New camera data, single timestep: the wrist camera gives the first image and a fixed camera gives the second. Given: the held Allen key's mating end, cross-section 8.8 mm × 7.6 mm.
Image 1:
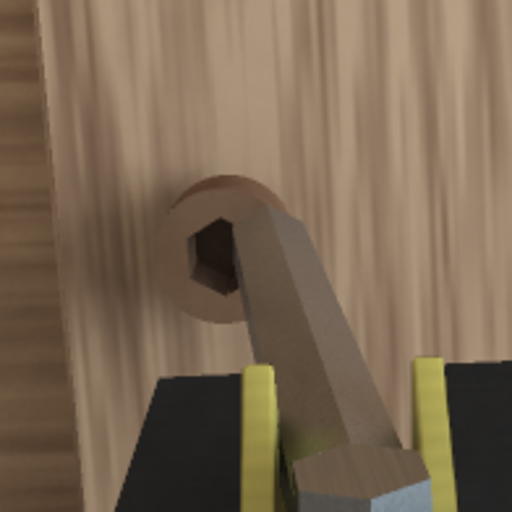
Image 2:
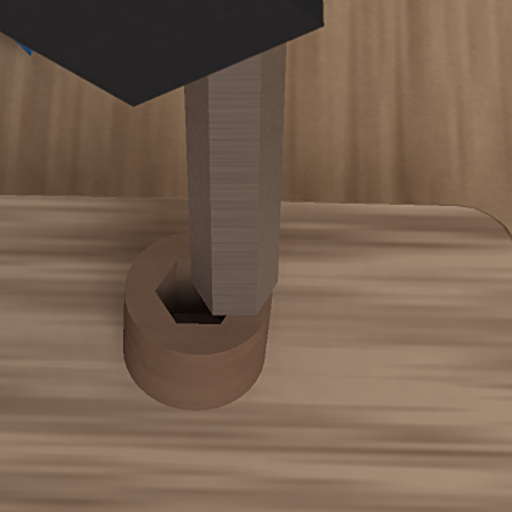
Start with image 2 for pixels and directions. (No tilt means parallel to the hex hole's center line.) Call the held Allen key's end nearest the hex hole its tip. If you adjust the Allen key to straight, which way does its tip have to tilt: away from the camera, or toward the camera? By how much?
Toward the camera, 6 degrees
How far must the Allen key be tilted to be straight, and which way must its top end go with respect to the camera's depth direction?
6 degrees, top end away from the camera
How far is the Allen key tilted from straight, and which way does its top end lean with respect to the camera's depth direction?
6 degrees, top end toward the camera
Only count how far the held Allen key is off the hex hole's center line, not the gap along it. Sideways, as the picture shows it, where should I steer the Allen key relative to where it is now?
Further left
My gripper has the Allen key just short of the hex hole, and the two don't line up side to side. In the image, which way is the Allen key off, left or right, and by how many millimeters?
Right, 3.7 mm
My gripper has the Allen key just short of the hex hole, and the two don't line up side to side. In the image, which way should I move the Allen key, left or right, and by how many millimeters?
Left, 3.7 mm
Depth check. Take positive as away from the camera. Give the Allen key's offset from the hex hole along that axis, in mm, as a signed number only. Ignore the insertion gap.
-5.5
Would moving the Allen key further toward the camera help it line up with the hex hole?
No
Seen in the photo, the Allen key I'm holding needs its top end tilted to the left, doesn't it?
No
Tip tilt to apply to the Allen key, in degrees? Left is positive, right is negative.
+3°
